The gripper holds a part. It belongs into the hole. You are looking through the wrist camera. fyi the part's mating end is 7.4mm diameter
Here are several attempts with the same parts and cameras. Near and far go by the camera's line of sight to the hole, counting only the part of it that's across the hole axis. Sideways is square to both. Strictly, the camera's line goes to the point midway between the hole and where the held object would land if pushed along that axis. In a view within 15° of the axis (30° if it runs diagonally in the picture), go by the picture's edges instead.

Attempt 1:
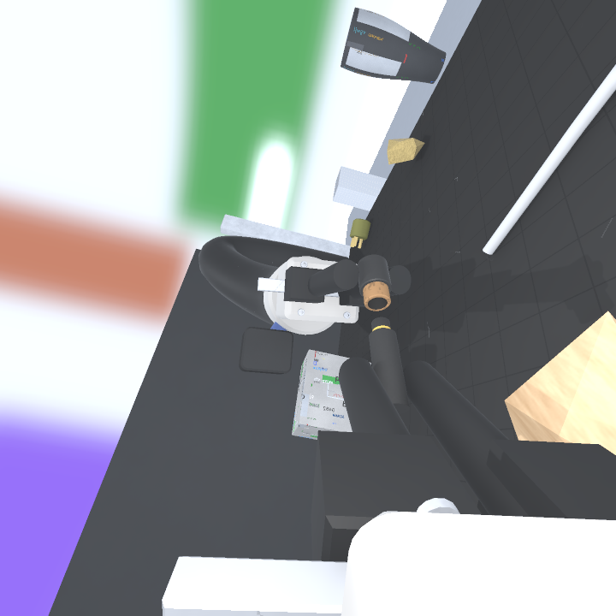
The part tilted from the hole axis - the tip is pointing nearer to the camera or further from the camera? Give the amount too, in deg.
0 degrees
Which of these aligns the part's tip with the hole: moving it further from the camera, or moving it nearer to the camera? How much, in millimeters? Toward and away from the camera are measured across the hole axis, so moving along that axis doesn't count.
0.0 mm
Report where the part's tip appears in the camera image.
(380, 322)

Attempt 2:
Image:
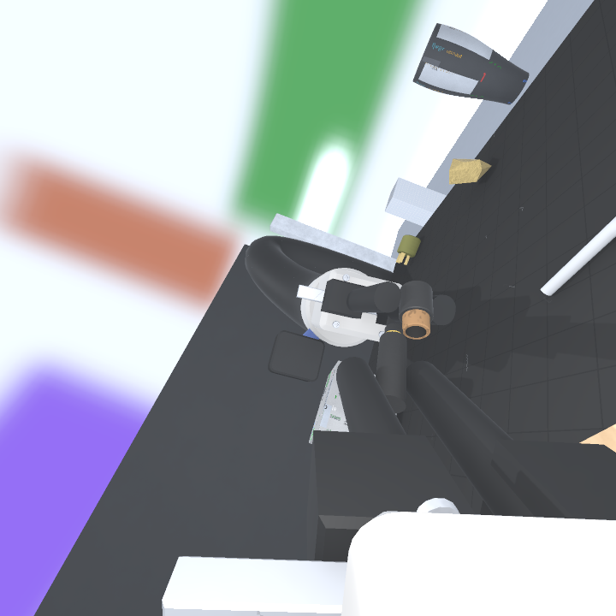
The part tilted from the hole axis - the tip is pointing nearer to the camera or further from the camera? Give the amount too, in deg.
Further, 9 degrees
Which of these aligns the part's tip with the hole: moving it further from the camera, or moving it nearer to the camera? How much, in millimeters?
Further, 2.1 mm
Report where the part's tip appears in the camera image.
(393, 329)

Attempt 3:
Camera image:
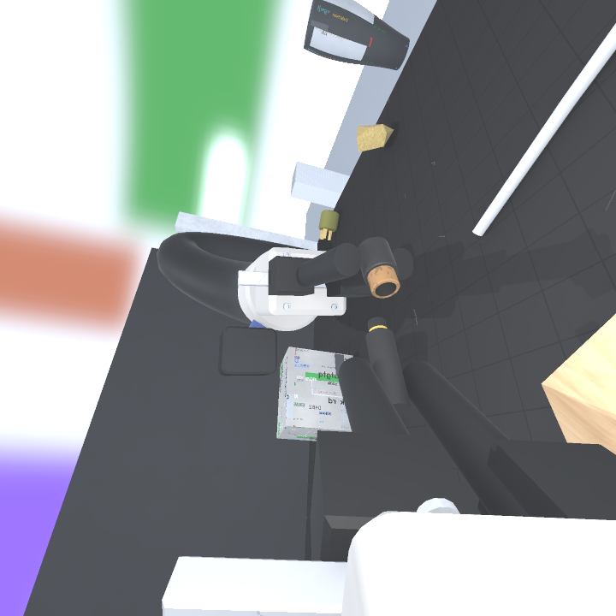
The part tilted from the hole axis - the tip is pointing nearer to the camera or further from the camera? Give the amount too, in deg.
Further, 2 degrees
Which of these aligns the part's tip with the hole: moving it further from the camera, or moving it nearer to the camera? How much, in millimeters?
Nearer, 10.4 mm
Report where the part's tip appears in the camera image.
(376, 321)

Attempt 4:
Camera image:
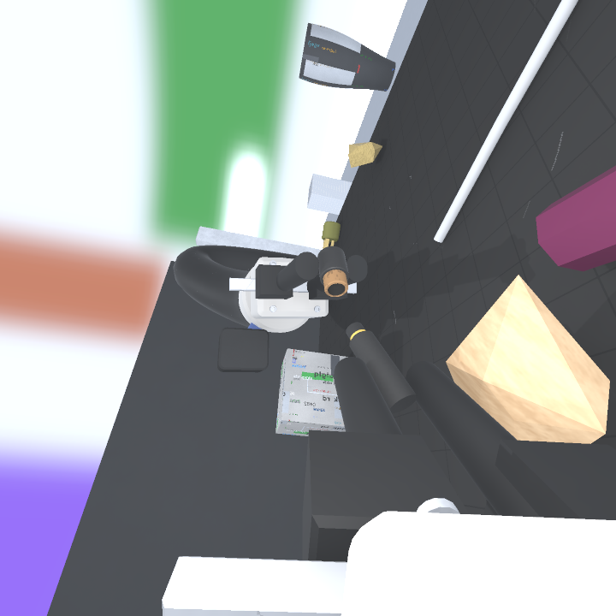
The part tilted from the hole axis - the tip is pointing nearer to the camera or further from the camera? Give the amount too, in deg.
Further, 1 degree
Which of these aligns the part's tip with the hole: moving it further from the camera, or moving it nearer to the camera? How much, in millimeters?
Further, 1.6 mm
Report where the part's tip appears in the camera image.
(353, 328)

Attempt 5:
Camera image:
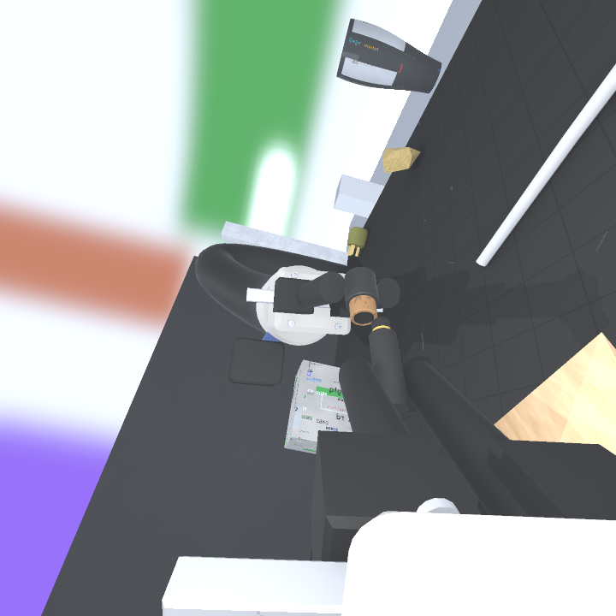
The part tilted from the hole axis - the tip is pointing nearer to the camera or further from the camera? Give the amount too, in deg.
Nearer, 1 degree
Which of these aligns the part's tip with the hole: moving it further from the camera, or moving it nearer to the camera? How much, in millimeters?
Nearer, 1.9 mm
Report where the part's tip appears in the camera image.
(380, 322)

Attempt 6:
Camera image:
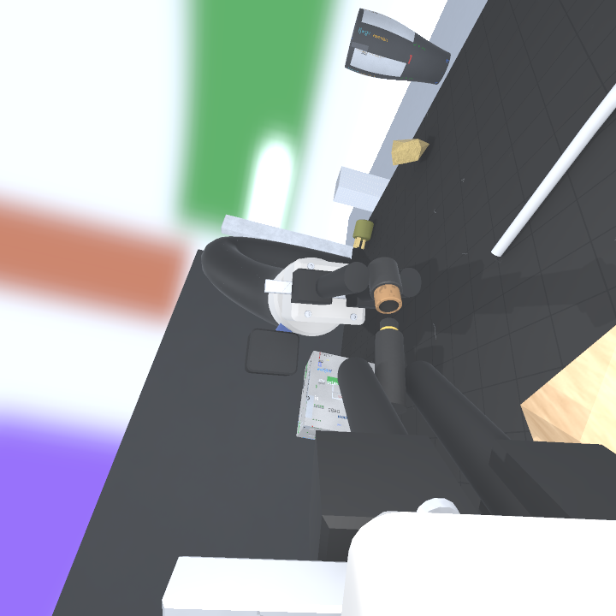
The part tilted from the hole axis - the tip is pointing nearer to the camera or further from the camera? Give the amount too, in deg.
Further, 3 degrees
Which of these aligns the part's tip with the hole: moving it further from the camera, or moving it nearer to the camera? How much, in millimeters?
Further, 0.5 mm
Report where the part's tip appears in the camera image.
(388, 323)

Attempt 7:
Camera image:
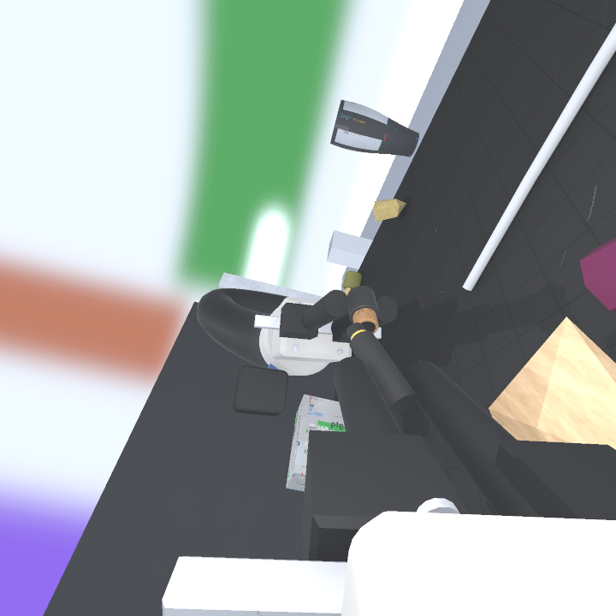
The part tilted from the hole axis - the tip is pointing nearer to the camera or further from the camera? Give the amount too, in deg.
Nearer, 8 degrees
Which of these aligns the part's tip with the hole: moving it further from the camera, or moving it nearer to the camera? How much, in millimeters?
Further, 11.5 mm
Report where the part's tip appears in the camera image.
(353, 328)

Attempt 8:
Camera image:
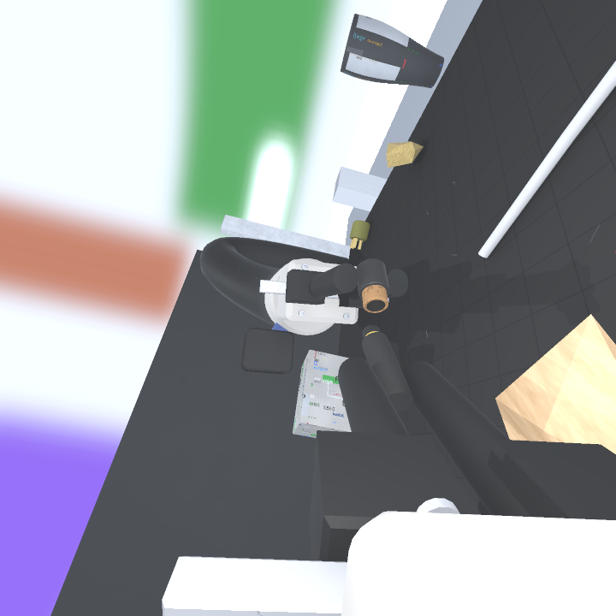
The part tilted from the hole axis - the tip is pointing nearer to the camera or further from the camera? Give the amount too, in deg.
Further, 13 degrees
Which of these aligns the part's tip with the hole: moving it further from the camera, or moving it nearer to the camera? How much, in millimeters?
Nearer, 0.3 mm
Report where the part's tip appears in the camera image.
(370, 331)
